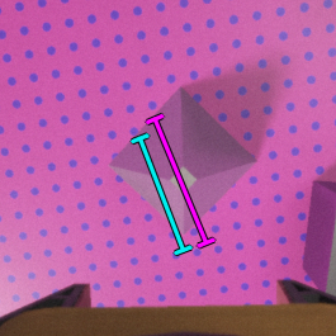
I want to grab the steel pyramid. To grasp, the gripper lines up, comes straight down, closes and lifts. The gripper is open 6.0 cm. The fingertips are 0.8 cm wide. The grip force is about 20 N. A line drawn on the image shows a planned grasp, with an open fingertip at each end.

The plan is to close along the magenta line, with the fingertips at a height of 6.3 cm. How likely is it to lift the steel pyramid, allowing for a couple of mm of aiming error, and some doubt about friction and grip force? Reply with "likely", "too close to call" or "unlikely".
unlikely
